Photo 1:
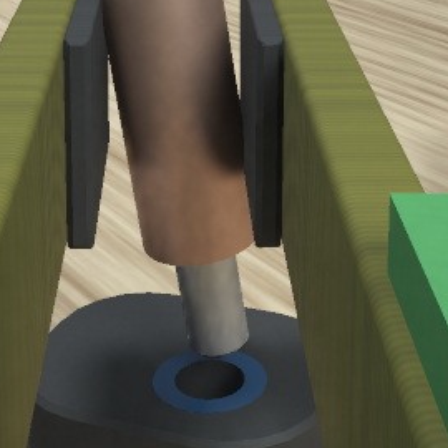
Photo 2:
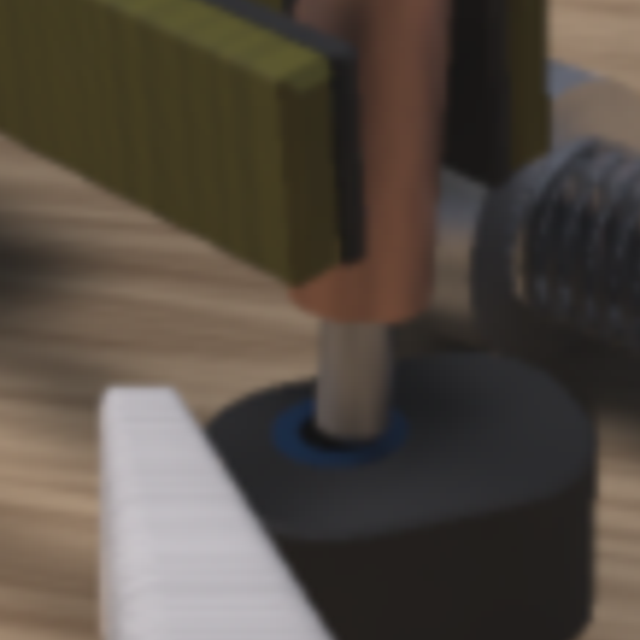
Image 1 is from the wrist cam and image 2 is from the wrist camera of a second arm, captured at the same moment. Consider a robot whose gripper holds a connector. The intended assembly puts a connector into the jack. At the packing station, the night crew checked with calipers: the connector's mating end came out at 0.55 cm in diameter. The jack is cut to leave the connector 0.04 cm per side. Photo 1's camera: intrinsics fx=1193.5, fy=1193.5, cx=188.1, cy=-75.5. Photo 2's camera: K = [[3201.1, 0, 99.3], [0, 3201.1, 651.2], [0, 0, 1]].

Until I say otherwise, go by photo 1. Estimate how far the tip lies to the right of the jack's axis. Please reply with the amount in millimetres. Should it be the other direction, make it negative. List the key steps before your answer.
Tip at (220, 345), jack at (209, 379)
Gap along the axis ≈ 1.6 mm
Pushed straight in, it lands at (220, 362)
Its miss has a component of 11.7 px right
Scale that way ≈ 11.13 px/mm
Offset = 11.7 / 11.13 = 1.1 mm
Answer: 1.1
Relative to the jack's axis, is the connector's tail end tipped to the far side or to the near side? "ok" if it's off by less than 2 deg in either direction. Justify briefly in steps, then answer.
If it were straight, the connector would be seen about 59° from end-on
It's seen about 58° from end-on
Its tail end leans 59 - 58 = 1° to the near side, so its tip points to the far side
Answer: ok
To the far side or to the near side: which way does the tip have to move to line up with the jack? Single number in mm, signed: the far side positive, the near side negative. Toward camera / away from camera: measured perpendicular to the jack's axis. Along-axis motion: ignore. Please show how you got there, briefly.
Photo 1: tip at (220, 345), jack at (209, 379)
Photo 2: tip at (352, 431), jack at (339, 431)
Let g be the gap along the axis, d the offset away from photo 1's camera, and s the offset to the right in photo 1
s ≈ 1.0 mm
In photo 1 it looks 2.8 mm out along the axis: 0.85 g + 0.53 d = 2.8
In photo 2 it looks 0.0 mm out along the axis: 0.85 g - 0.4 d - 0.35 s = 0.0
Solving: g = 1.7 mm, d = 2.6 mm
Answer: -2.6
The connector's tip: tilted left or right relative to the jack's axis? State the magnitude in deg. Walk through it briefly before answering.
Tip at (220, 345)
30 mm back along its center line: (166, 33)
If it were straight, that would be at (207, 27)
The difference has a component of 40.4 px left
At about 11.69 px/mm, that's 40.4 / 11.69 = 3.5 mm
Its tail end leans asin(3.5 / 30) = 7° that way, so its tip points right
Answer: 7 deg right
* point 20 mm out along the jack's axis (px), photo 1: (200, 167)
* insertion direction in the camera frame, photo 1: [0.04, 0.98, 0.19]
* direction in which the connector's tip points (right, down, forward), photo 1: [0.16, 0.96, 0.22]
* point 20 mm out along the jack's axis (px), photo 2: (332, 191)
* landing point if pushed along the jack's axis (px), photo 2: (353, 450)
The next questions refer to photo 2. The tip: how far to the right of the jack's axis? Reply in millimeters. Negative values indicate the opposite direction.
1.0
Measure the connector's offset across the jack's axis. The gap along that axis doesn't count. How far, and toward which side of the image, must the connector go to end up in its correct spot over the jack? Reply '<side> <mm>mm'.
left 1.0mm
